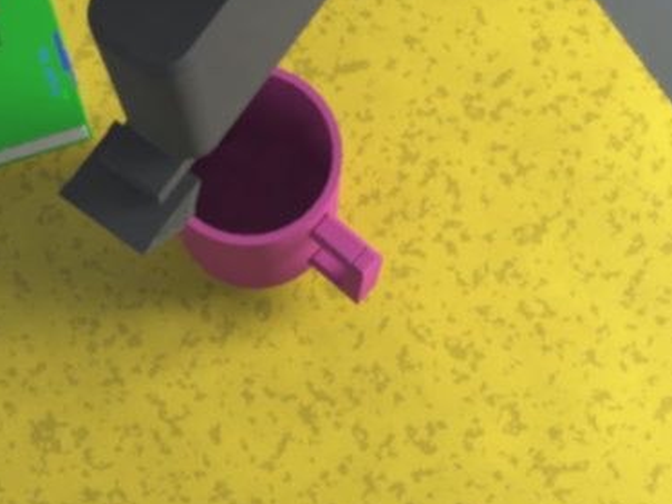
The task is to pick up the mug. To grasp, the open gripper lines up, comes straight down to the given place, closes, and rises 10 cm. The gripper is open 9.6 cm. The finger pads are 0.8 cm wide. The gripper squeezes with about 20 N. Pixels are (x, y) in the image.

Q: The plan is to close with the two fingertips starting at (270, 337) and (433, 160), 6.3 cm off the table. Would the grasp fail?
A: No
